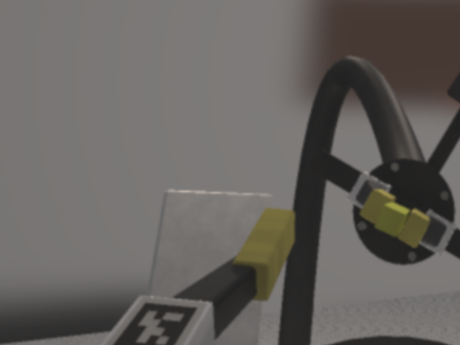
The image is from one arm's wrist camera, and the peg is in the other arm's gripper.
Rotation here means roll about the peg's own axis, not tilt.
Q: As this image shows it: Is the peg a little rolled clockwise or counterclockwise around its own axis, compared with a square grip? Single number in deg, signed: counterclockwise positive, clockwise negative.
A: 6
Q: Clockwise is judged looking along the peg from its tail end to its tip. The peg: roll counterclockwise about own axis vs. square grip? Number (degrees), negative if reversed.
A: -6
